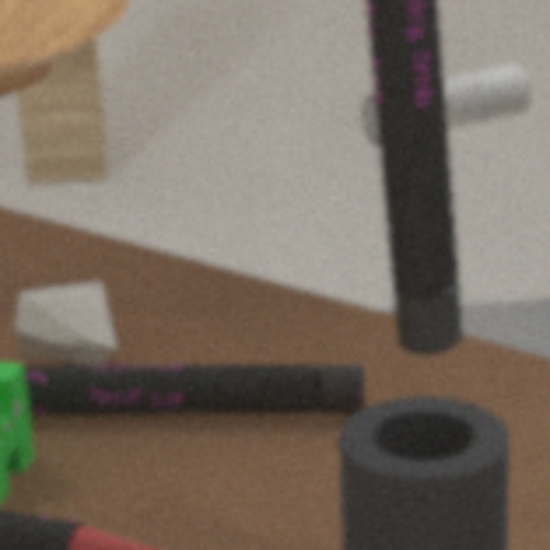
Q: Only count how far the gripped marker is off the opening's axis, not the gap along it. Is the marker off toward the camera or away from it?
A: toward

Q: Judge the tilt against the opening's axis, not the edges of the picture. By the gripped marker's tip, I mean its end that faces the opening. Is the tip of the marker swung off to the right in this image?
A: Yes.

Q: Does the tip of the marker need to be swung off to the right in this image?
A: No.

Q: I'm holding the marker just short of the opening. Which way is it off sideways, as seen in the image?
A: Right.

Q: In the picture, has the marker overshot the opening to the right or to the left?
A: It has overshot to the right.

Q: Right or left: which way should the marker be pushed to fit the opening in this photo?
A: It should be pushed to the left.

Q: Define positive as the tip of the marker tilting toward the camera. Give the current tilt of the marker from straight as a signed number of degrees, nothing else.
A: 5

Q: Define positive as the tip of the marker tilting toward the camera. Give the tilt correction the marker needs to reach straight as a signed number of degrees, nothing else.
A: -5
